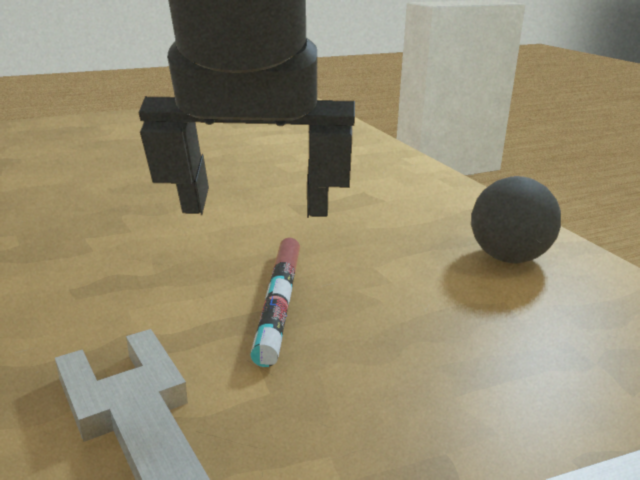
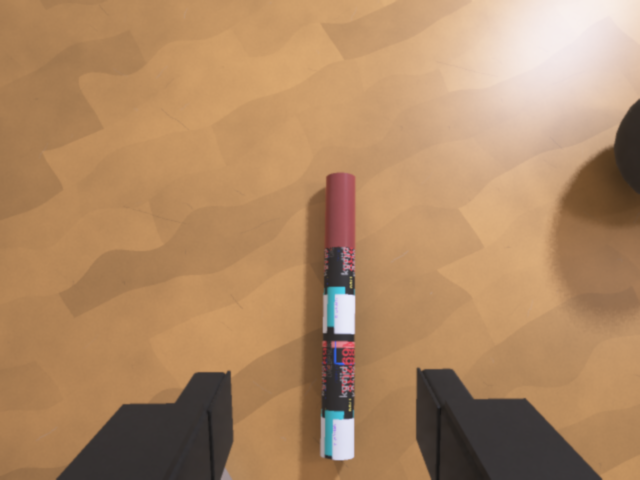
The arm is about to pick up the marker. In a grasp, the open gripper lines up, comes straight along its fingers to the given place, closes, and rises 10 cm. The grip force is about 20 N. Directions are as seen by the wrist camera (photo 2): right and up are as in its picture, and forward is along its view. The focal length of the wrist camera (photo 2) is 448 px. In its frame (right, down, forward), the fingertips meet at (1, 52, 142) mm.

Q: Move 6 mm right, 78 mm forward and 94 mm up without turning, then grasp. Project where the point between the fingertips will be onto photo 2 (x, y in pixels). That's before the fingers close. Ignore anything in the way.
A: (334, 154)

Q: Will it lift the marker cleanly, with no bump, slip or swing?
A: No

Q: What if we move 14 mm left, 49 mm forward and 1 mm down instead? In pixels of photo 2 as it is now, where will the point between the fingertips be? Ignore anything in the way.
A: (290, 365)

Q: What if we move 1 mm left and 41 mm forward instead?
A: (319, 367)

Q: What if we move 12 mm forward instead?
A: (323, 391)
